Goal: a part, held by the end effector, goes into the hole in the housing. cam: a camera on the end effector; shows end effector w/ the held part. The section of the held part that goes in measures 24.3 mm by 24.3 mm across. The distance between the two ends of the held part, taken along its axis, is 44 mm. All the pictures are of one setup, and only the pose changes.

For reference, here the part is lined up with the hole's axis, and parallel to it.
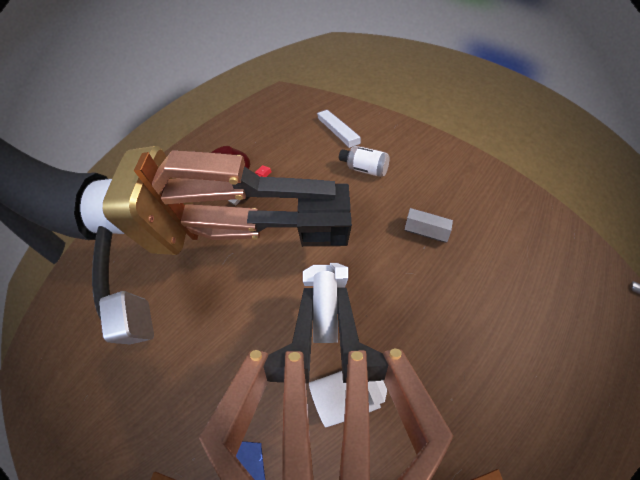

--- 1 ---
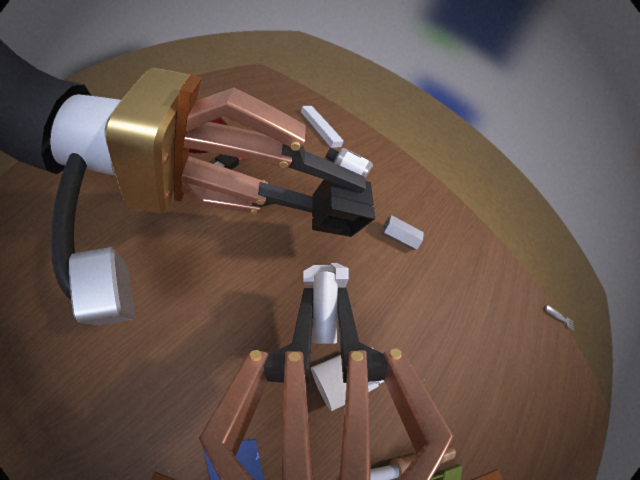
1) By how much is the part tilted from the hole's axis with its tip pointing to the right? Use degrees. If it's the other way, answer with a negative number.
1
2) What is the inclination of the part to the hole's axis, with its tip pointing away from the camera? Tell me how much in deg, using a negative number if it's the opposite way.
-1
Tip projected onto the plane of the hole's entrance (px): [325, 221]

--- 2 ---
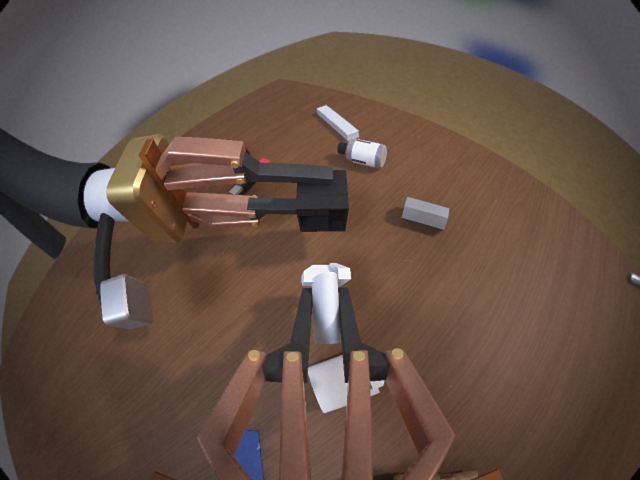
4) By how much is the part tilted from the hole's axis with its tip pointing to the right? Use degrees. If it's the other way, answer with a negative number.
-2
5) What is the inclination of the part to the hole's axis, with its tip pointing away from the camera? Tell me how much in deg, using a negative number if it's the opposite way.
-2
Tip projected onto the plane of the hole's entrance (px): [322, 221]

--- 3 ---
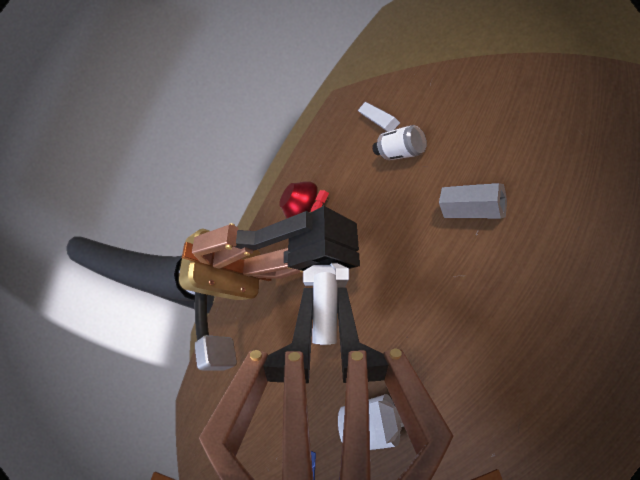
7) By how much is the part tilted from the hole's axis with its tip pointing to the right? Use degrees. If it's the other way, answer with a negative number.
2
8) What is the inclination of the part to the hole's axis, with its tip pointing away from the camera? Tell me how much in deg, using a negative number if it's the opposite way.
-2
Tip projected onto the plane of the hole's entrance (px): [325, 265]

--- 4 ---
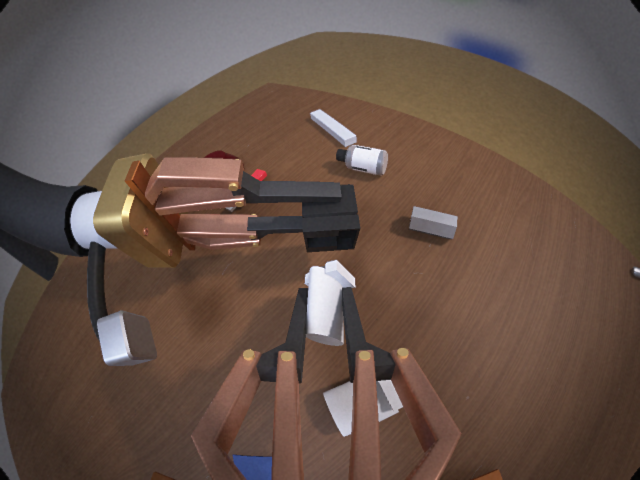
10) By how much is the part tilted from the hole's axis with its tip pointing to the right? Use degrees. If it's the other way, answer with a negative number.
5
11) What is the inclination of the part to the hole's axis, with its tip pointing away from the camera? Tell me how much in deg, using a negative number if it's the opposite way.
13
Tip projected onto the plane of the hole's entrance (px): [326, 247]

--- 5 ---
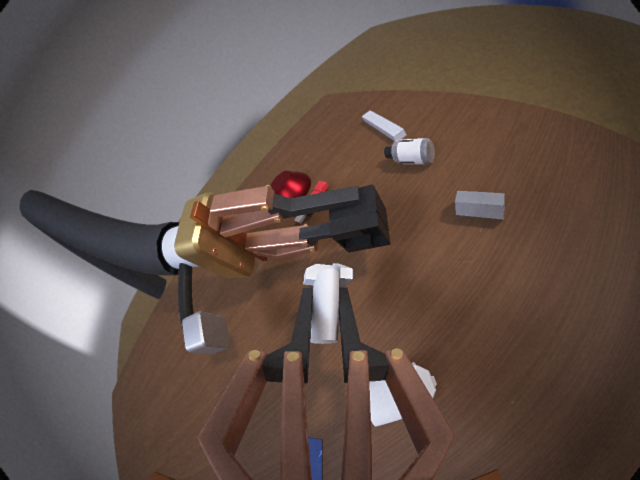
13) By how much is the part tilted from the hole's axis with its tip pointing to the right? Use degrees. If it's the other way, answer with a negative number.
1
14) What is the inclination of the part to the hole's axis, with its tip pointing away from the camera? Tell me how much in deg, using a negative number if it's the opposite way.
3
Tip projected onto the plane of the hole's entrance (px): [326, 238]

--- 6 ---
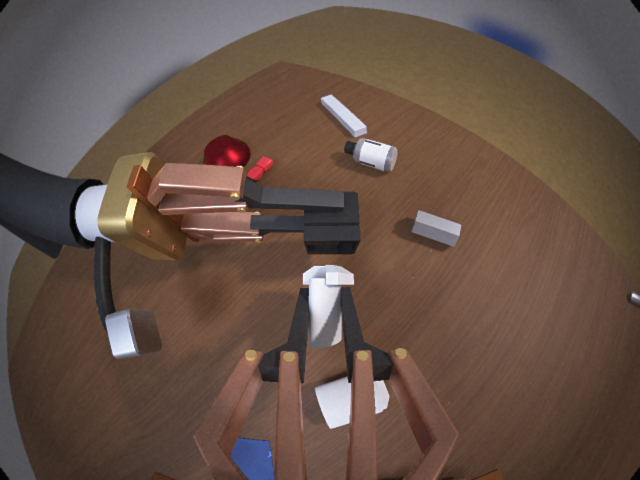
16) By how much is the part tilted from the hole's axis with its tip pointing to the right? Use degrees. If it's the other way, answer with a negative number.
0
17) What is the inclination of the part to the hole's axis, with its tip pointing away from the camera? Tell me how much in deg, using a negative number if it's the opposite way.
-6
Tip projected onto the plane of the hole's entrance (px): [326, 246]

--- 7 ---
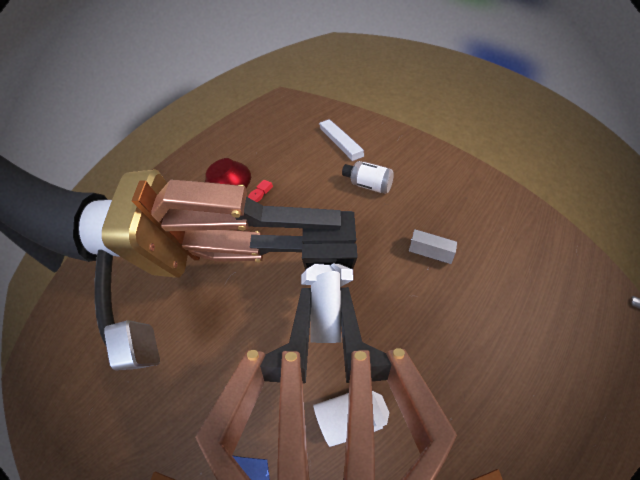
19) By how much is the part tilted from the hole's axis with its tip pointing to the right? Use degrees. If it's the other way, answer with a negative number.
0
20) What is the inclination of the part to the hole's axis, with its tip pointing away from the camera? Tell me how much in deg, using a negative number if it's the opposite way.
0
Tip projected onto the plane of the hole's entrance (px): [324, 263]
